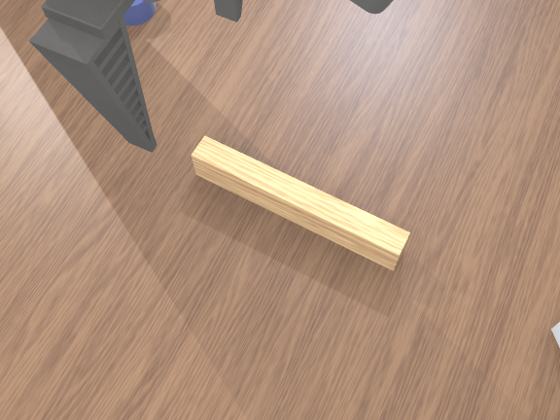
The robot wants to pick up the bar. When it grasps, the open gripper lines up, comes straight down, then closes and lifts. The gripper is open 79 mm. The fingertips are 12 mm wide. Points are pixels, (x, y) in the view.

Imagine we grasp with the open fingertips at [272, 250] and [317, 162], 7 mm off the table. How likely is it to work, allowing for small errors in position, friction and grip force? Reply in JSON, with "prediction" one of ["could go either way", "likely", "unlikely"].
{"prediction": "likely"}
